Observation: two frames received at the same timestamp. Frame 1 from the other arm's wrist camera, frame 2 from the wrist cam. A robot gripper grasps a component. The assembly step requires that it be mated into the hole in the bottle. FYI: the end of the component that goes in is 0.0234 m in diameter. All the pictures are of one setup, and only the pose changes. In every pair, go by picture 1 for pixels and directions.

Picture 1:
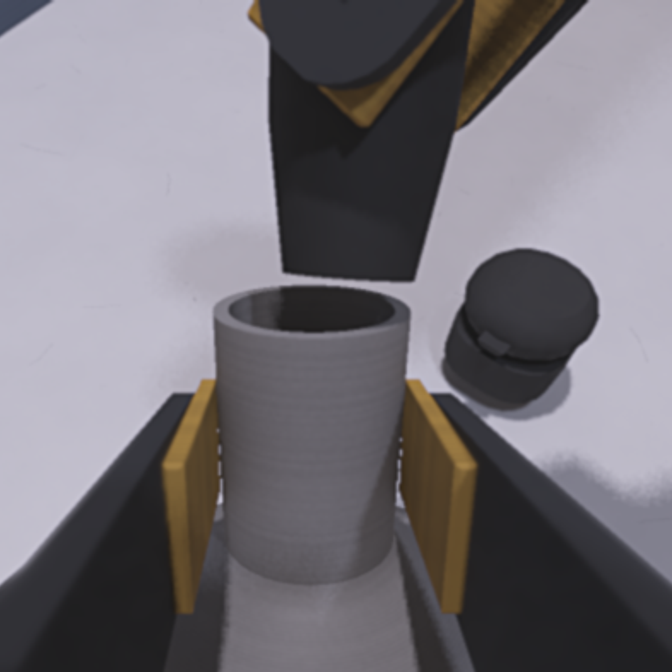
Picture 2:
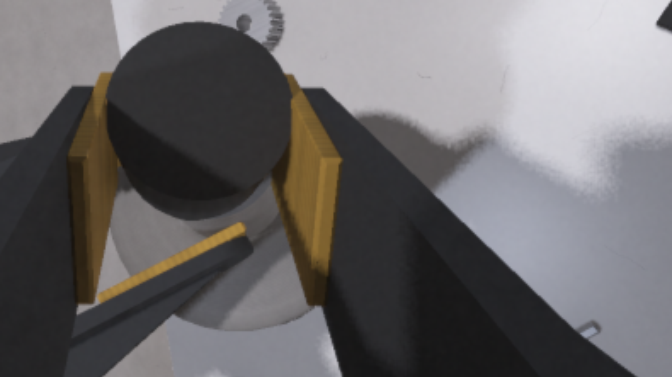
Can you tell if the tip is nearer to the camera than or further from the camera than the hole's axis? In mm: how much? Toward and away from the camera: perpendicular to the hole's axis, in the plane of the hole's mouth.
4.6 mm nearer
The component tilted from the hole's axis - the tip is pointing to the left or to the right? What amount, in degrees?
3° left
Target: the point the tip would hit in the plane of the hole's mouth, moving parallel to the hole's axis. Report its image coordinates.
(346, 317)
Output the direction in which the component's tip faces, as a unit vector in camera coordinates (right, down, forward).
[-0.06, 0.96, 0.27]

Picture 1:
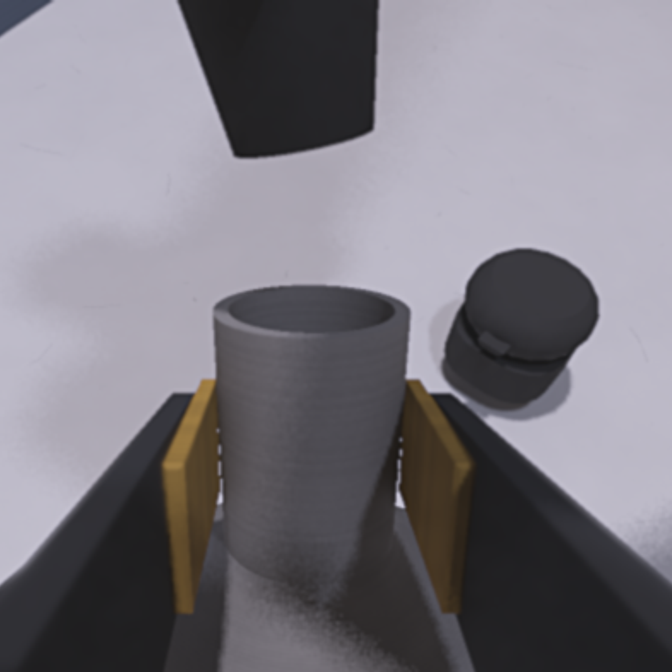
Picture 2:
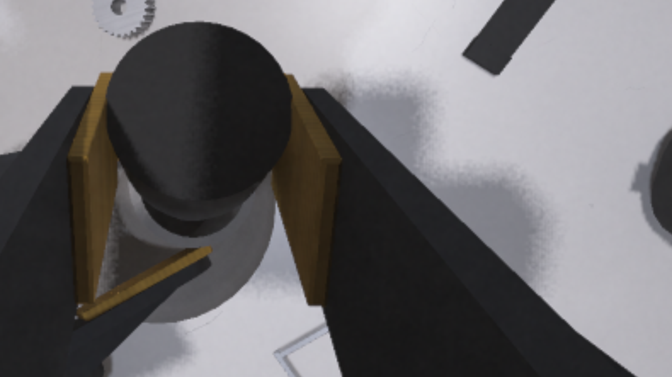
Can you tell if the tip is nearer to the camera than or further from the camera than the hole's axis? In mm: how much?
4.2 mm nearer
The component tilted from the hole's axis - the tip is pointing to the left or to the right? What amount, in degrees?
10° right
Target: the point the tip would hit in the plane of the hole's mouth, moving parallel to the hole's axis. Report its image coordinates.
(301, 316)
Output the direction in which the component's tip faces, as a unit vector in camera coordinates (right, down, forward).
[0.18, 0.85, 0.50]

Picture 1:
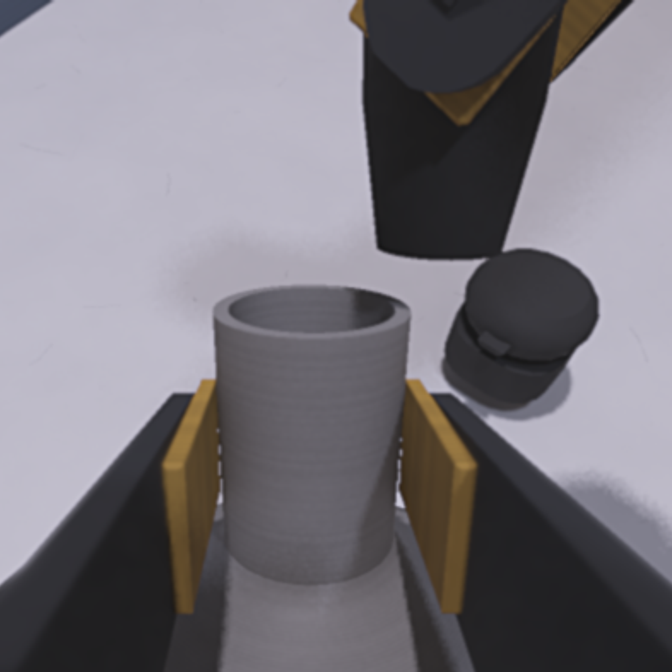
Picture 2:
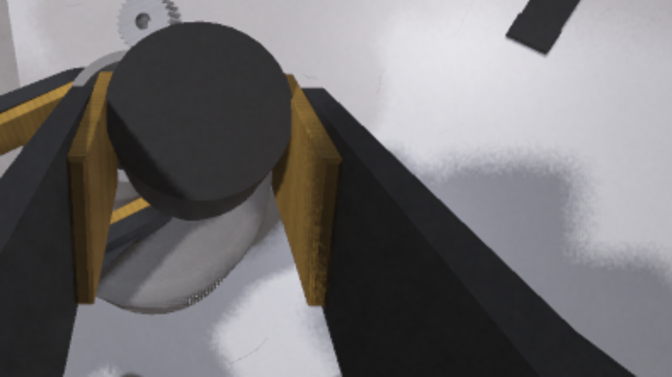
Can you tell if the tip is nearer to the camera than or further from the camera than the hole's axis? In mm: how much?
5.6 mm further
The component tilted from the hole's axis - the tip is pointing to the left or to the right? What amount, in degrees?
0°
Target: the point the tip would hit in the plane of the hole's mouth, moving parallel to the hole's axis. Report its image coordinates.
(433, 301)
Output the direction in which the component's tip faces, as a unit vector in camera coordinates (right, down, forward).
[0.00, 0.90, 0.43]

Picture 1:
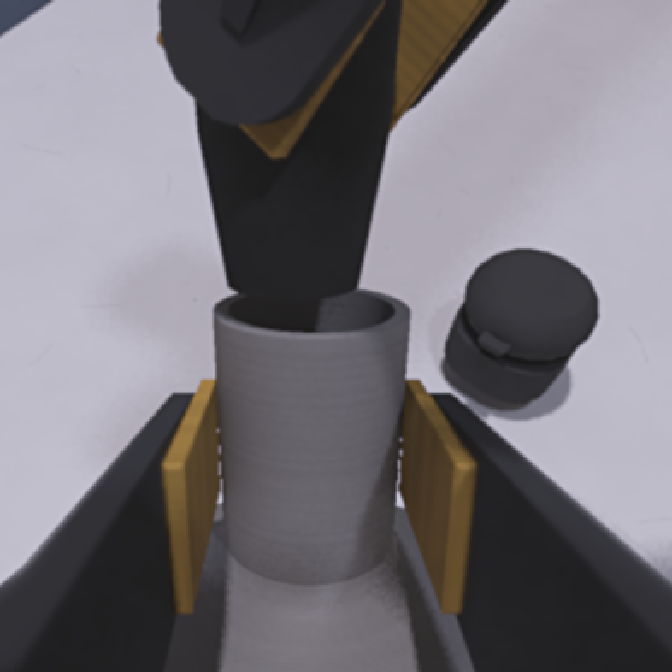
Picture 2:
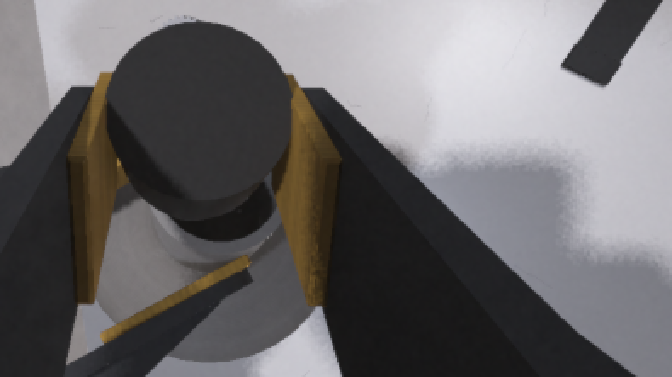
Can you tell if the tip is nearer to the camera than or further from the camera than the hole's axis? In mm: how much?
4.7 mm nearer
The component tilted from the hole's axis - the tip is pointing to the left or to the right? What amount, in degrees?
0°
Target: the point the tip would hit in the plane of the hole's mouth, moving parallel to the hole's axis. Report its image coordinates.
(293, 317)
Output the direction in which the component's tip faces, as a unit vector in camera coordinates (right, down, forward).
[0.00, 0.90, 0.43]
